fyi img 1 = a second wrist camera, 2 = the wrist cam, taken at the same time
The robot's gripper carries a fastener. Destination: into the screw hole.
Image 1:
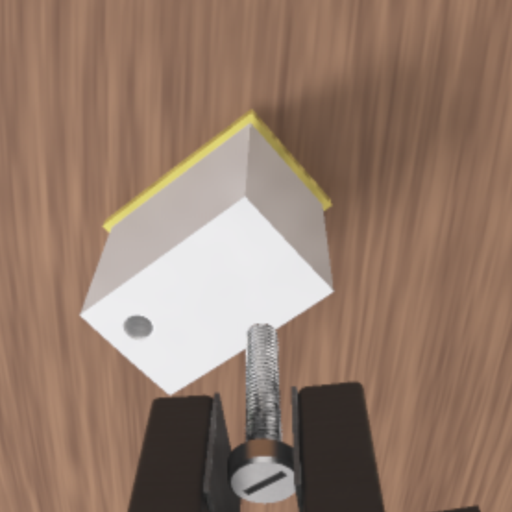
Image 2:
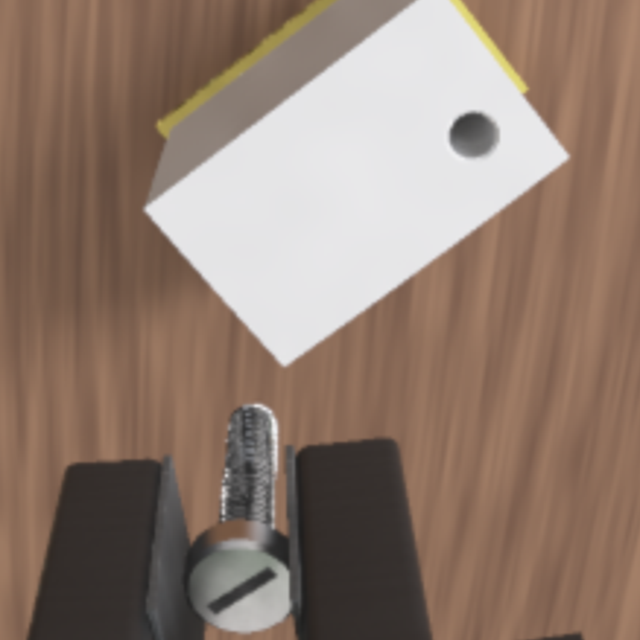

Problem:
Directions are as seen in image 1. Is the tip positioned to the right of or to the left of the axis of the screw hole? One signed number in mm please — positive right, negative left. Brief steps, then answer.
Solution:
Tip at (261, 334), screw hole at (139, 327)
Gap along the axis ≈ 36.8 mm
Pushed straight in, it lands at (263, 236)
Its miss has a component of 109.9 px right
Scale that way ≈ 4.19 px/mm
Offset = 109.9 / 4.19 = 26.2 mm
Answer: +26.2
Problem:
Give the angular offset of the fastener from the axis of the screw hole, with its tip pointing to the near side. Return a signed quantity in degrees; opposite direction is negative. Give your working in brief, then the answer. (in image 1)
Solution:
If it were straight, the fastener would be seen about 37° from end-on
It's seen about 40° from end-on
Its back end leans 40 - 37 = 3° to the far side, so its tip points to the near side
Answer: +3
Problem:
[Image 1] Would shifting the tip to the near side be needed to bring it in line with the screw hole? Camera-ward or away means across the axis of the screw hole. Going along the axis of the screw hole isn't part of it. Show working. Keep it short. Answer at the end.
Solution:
Image 1: tip at (261, 334), screw hole at (139, 327)
Image 2: tip at (253, 423), screw hole at (472, 136)
Let g be the gap along the axis, d the offset away from image 1's camera, and s the offset to the right in image 1
s ≈ 26.2 mm
In image 1 it looks -4.3 mm out along the axis: 0.62 g + 0.78 d - 0.09 s = -4.3
In image 2 it looks 18.2 mm out along the axis: 0.31 g - 0.72 d - 0.62 s = 18.2
Solving: g = 37.0 mm, d = -31.9 mm
Answer: no
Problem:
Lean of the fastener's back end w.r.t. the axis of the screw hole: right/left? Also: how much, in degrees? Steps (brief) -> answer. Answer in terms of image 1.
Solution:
Tip at (261, 334)
30 mm back along its center line: (264, 452)
If it were straight, that would be at (261, 447)
The difference has a component of 3.8 px right
At about 6.35 px/mm, that's 3.8 / 6.35 = 0.6 mm
Its back end leans asin(0.6 / 30) = 1° that way, so its tip points left
Answer: right, 1 degree
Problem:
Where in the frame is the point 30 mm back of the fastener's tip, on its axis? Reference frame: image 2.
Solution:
(244, 555)
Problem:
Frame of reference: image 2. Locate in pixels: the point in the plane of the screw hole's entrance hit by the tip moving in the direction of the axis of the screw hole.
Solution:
(257, 305)
